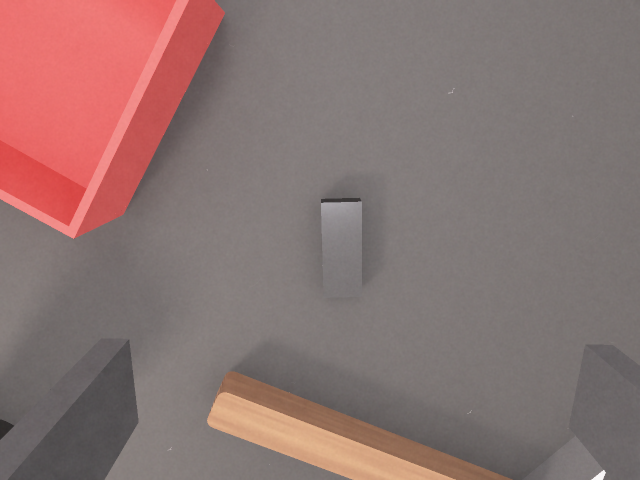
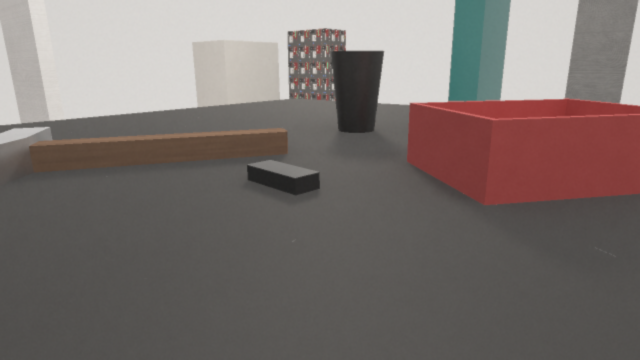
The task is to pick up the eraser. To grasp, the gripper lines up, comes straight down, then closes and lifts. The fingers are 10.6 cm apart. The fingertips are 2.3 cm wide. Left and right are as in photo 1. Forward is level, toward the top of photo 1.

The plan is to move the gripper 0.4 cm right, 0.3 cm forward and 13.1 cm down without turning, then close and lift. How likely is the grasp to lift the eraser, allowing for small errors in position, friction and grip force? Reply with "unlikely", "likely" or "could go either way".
could go either way
